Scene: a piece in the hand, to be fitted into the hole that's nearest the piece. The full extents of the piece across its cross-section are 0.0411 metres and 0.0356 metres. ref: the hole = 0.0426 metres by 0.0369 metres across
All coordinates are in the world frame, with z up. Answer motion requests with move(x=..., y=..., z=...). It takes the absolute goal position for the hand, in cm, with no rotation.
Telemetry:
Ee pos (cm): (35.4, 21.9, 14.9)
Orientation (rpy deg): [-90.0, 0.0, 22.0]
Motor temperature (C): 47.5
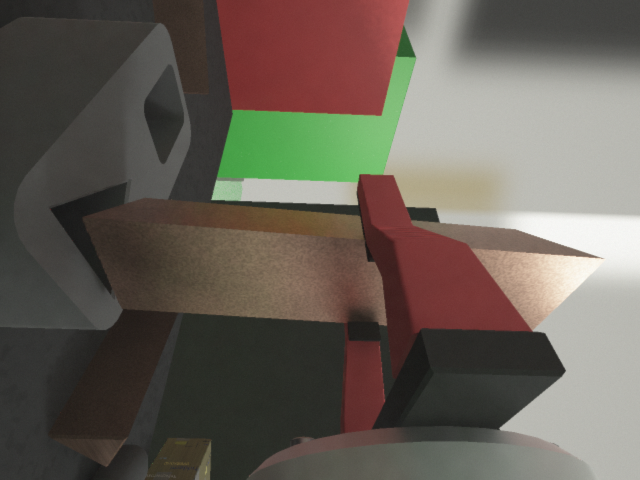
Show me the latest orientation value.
[-90.0, 0.0, 22.0]
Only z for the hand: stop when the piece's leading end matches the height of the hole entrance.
move(x=35.4, y=21.9, z=14.3)
